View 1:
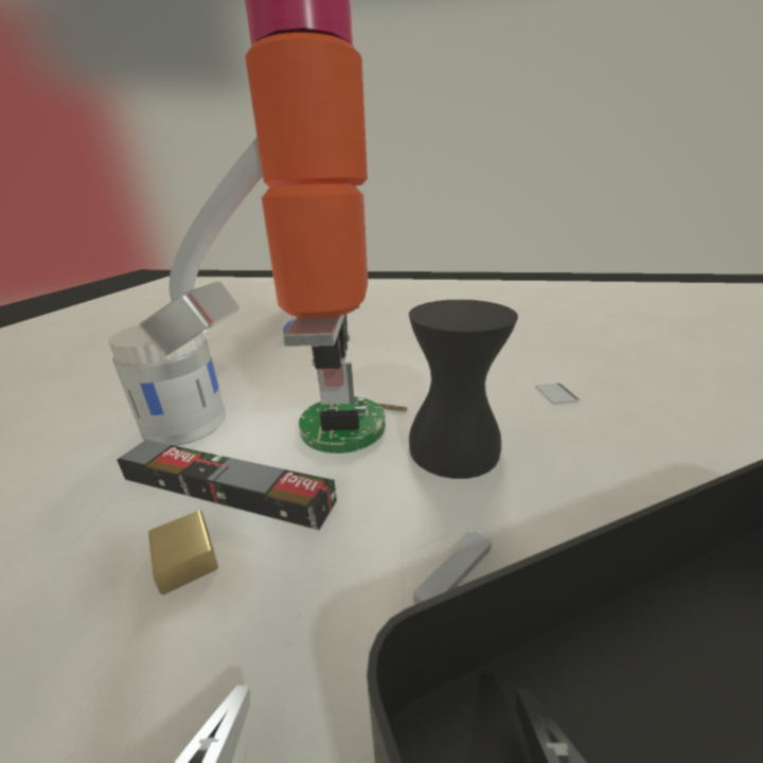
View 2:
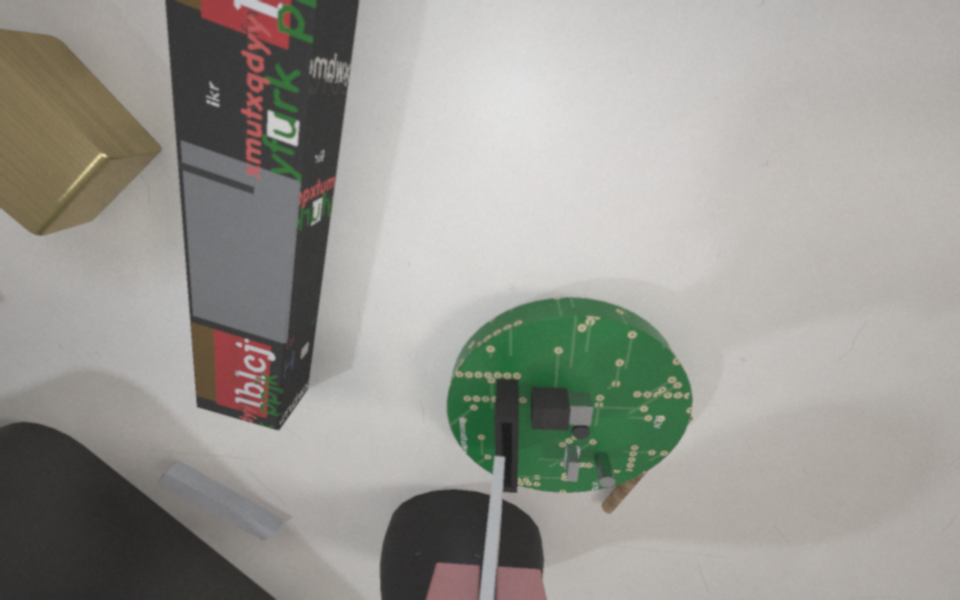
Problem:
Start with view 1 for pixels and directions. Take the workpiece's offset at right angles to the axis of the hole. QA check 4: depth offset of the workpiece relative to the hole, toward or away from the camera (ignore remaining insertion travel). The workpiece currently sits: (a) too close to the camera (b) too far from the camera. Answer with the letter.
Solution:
a
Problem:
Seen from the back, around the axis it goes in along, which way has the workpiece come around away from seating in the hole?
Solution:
Clockwise
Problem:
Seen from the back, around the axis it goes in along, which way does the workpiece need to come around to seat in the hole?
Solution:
Counterclockwise
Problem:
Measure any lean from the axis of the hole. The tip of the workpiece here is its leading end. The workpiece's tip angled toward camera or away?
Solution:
away
